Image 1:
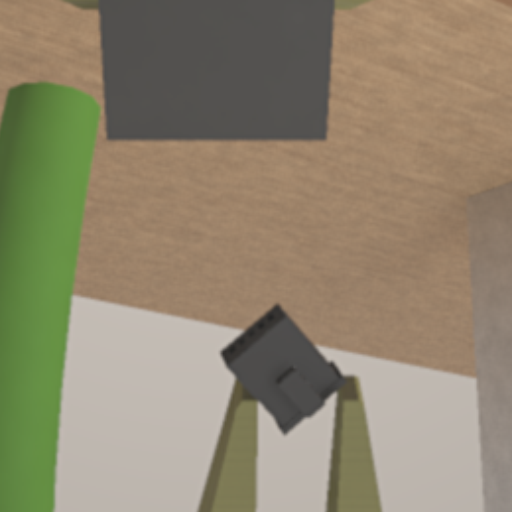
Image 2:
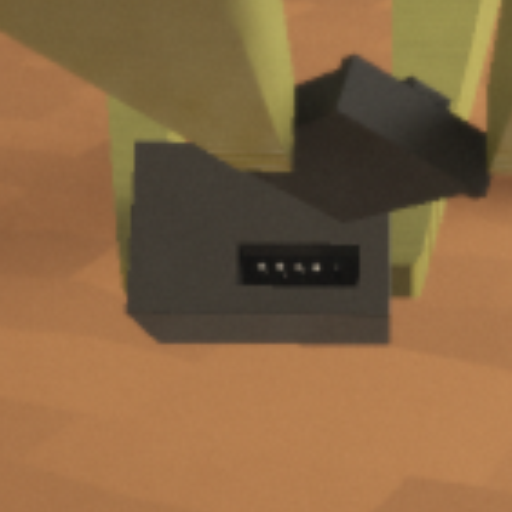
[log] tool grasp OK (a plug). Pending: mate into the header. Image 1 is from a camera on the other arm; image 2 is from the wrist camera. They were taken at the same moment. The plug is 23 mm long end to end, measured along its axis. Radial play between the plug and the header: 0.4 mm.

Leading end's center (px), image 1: (251, 333)
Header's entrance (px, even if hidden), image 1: (245, 89)
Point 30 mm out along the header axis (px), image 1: (243, 228)
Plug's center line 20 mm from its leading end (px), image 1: (303, 391)
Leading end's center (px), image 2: (287, 167)
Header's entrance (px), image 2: (298, 265)
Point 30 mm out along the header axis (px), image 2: (284, 219)
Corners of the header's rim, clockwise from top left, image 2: (238, 243), (359, 244), (358, 286), (236, 285)
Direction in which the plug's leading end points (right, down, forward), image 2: [-0.57, 0.19, 0.80]
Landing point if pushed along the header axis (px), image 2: (312, 266)
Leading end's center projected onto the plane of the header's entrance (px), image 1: (256, 89)
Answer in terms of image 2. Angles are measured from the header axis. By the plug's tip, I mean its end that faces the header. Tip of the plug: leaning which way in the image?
Left
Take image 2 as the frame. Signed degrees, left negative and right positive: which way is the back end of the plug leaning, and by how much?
+34°
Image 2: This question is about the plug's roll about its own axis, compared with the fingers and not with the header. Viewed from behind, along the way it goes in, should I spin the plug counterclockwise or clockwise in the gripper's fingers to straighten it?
counterclockwise
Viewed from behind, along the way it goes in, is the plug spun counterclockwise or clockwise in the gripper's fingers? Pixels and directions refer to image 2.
clockwise
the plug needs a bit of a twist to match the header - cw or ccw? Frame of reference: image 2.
ccw
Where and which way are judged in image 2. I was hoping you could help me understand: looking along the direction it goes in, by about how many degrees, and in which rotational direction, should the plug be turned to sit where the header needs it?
19° counterclockwise
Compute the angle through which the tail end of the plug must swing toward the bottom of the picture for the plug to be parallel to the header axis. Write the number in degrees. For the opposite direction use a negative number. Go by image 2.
-2
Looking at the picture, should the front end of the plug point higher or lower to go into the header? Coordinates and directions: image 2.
lower
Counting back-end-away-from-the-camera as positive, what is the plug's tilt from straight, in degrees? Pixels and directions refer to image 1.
4 degrees
